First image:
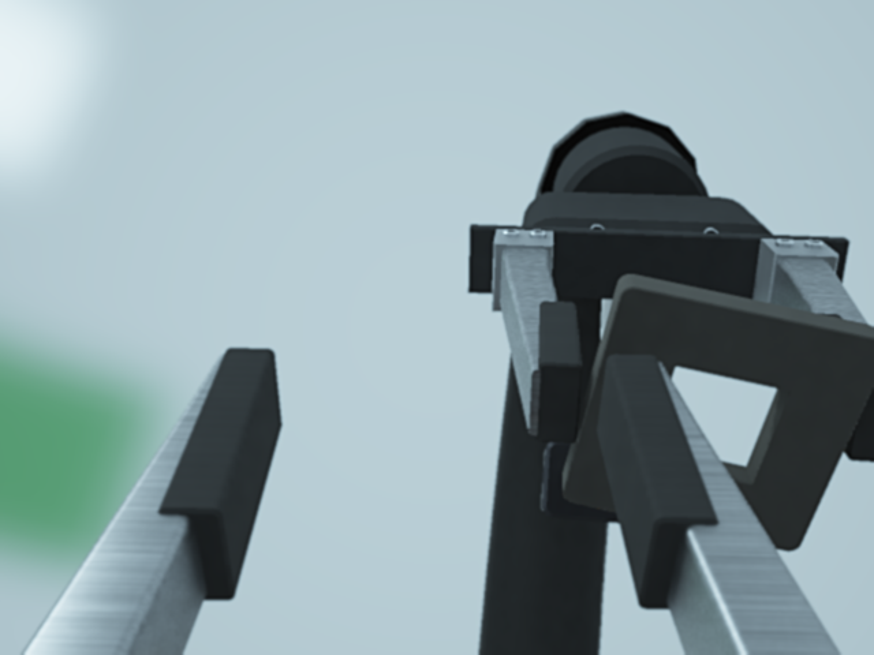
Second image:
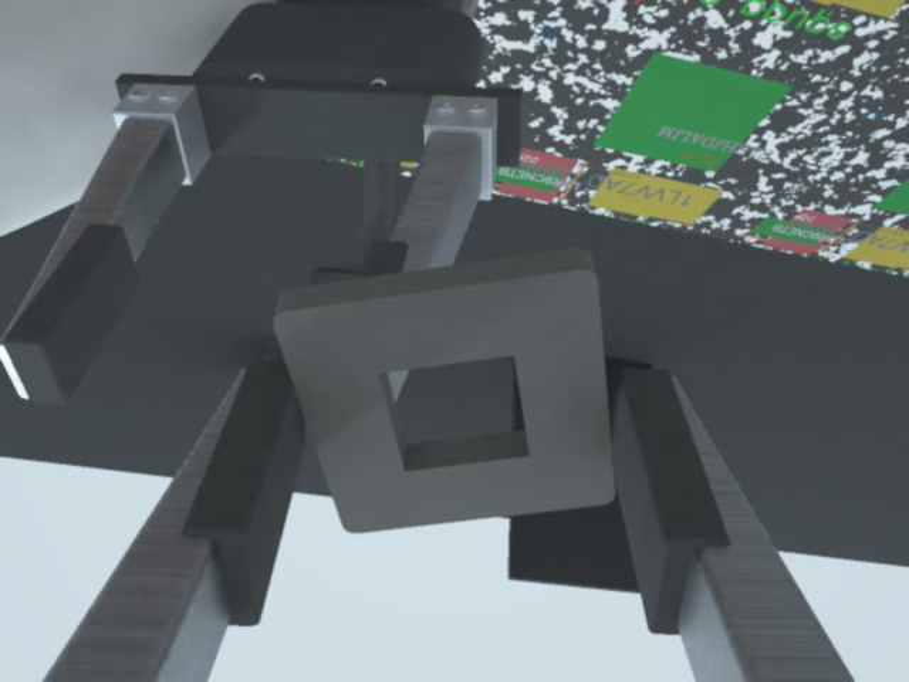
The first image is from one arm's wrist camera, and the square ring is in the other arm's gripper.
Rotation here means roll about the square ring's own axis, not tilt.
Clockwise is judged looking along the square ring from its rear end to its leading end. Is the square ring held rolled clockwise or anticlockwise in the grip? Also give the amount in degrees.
10° anticlockwise
